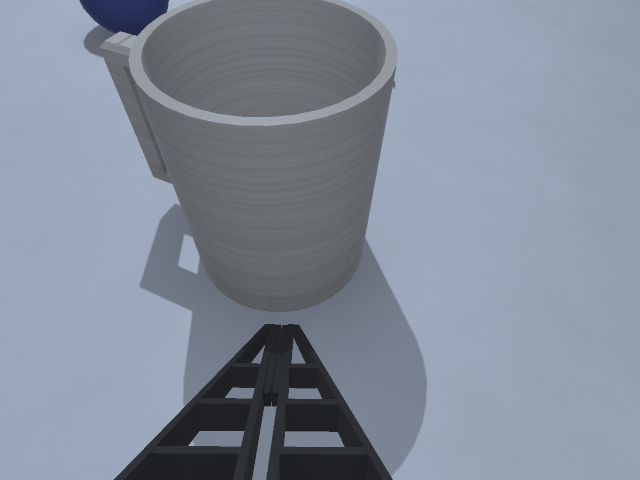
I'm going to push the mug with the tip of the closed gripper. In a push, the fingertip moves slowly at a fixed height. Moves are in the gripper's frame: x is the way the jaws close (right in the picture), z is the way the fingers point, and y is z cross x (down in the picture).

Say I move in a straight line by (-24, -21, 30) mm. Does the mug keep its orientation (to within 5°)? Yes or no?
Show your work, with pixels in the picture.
The push goes from (282, 330) to (226, 242).
In the picture, it goes mostly up.
The center of mass is at (264, 173). Projected to the push's height, it's at (266, 185).
The push's line passes left of the center of mass.
Pushing up, left of the center of mass, turns it clockwise.
Answer: No
